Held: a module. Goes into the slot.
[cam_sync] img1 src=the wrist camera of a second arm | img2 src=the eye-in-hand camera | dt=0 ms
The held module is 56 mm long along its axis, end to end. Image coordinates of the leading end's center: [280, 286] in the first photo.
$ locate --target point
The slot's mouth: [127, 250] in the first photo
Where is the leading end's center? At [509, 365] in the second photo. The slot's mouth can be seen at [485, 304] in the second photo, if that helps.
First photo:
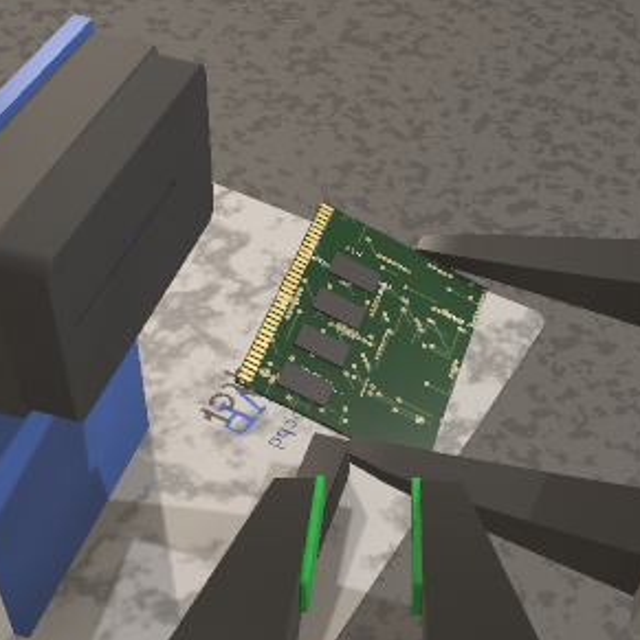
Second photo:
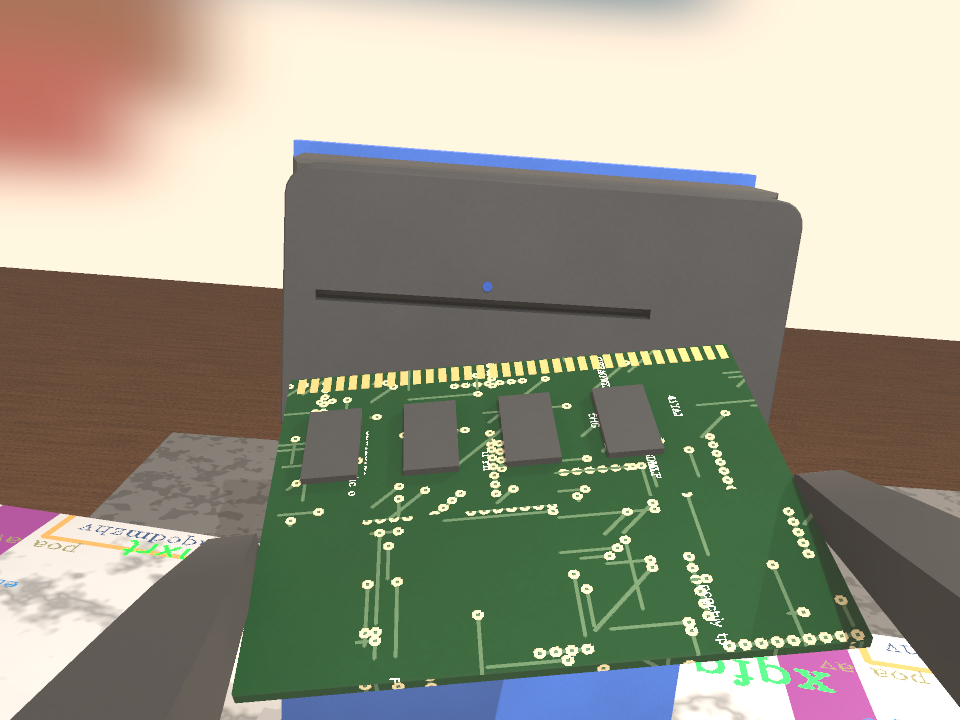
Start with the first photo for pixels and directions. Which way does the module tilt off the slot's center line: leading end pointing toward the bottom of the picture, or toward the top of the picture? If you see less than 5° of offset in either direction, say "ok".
Up

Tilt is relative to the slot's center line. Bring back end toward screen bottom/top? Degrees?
Toward screen top, 14°

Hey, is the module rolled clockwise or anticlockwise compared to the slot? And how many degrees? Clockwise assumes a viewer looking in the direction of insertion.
Anticlockwise, 9°

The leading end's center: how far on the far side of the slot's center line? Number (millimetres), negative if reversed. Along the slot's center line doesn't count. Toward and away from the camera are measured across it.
0.1

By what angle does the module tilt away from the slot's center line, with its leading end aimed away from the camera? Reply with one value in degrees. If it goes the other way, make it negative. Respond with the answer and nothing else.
-14

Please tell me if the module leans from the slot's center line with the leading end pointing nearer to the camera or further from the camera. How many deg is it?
Nearer, 14°

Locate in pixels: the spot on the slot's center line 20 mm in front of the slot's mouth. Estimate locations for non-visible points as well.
[194, 266]

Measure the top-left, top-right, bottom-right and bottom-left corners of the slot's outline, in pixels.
[173, 181], [173, 187], [75, 330], [73, 324]

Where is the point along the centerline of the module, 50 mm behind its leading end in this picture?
[437, 366]

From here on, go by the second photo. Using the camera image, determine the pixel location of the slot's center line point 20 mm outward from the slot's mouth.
[494, 327]

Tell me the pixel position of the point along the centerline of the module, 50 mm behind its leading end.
[547, 623]

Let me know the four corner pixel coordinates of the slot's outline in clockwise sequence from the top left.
[319, 289], [647, 309], [645, 319], [319, 300]

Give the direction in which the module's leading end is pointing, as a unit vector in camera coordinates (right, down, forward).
[-0.06, -0.58, 0.81]

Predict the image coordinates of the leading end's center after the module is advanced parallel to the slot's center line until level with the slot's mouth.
[486, 304]

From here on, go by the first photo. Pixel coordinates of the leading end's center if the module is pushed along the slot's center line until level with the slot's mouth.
[127, 250]
